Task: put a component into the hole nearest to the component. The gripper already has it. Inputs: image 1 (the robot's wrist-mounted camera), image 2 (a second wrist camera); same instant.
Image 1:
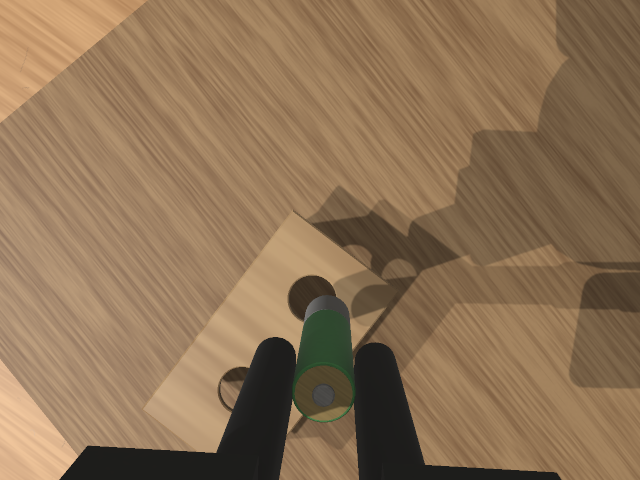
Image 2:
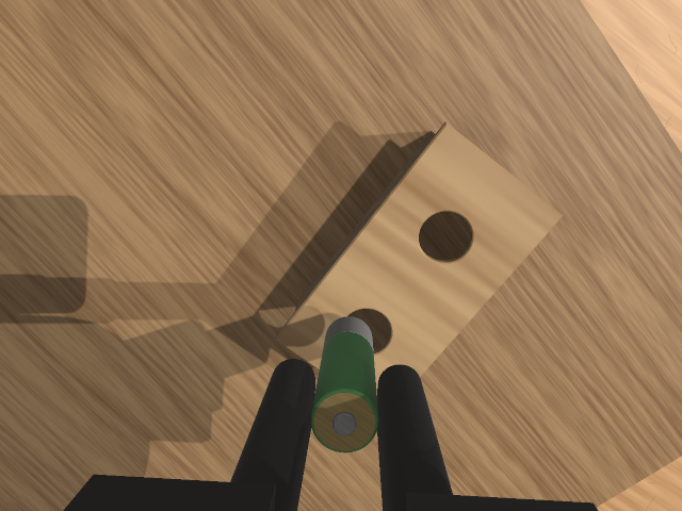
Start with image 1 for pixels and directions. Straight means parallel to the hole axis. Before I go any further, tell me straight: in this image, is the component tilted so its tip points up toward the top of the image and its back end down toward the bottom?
Yes
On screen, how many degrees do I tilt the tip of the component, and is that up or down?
8°, down
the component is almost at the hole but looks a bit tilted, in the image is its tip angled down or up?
its tip is angled up.
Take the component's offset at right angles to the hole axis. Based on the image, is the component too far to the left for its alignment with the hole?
No
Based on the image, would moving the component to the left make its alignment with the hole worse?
No
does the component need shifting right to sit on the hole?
no
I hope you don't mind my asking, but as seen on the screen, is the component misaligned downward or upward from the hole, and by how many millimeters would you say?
Downward, 2.8 mm
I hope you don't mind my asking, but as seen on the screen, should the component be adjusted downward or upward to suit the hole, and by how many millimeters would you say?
Upward, 2.8 mm
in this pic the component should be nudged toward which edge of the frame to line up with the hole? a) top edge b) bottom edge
a
